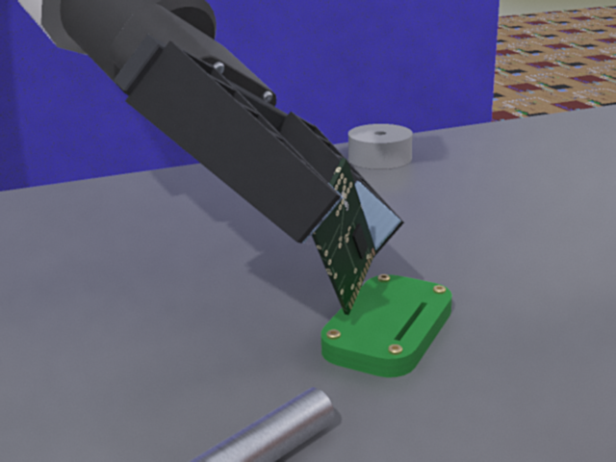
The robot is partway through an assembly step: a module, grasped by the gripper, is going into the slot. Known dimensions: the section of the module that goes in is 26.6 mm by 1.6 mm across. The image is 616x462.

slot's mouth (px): x=411, y=320
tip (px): x=360, y=282
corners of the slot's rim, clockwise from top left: x=421, y=301, x=427, y=303, x=399, y=341, x=393, y=339
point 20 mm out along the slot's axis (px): x=412, y=267
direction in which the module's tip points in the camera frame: [0.26, 0.61, 0.75]
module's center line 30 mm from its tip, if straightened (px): x=360, y=199
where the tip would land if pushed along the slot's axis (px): x=361, y=315
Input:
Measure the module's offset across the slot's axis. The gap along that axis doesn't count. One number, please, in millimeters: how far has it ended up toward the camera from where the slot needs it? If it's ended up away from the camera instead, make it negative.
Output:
-2 mm
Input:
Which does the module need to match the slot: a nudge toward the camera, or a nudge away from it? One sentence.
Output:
It needs a nudge toward the camera.
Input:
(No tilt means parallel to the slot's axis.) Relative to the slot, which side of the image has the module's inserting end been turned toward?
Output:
Right
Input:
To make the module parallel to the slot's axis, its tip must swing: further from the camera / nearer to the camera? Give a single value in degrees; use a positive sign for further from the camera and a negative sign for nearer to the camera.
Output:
-27.9
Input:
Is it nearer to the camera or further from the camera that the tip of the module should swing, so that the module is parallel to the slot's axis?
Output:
nearer
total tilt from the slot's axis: 29.7 deg
